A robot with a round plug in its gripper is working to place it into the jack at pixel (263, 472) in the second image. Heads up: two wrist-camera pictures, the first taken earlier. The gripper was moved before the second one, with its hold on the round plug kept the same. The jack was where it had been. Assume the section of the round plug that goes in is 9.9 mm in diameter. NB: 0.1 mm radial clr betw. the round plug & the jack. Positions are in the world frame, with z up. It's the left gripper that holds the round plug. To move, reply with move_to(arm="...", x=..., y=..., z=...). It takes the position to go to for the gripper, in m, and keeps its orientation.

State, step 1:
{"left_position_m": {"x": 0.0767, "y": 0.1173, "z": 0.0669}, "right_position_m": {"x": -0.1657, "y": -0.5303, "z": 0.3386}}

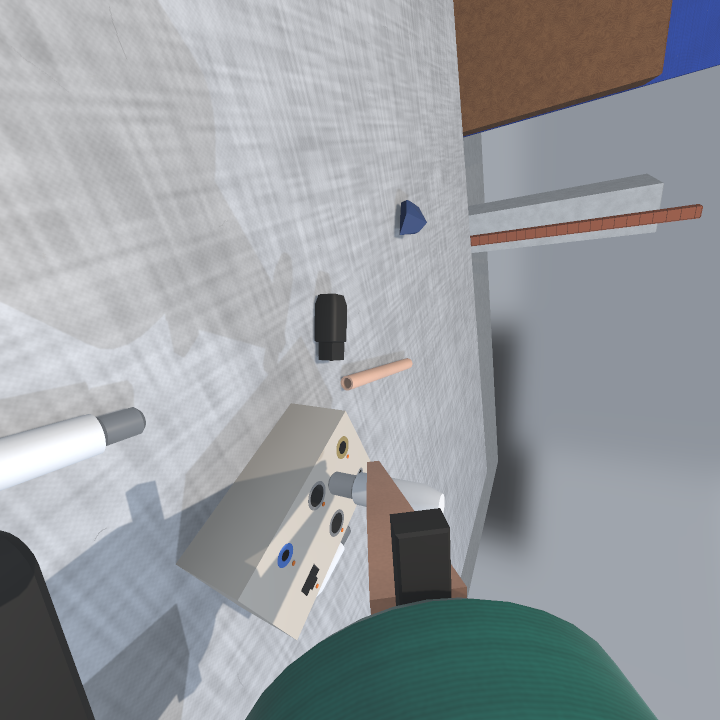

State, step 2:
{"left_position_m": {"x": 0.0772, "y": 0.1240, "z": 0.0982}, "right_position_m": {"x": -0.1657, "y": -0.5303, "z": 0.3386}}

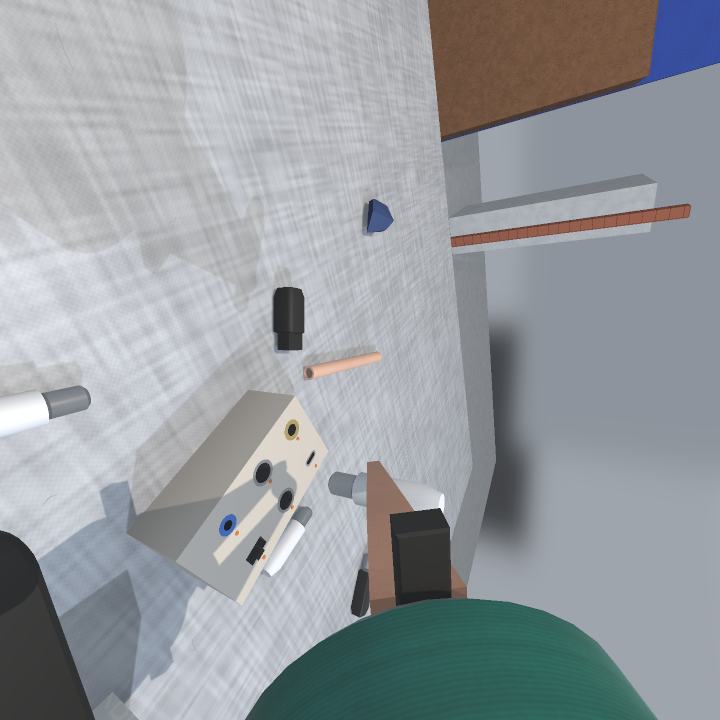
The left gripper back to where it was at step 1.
move_to(arm="left", x=0.0767, y=0.1173, z=0.0669)
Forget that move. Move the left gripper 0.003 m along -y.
move_to(arm="left", x=0.0772, y=0.1210, z=0.0982)
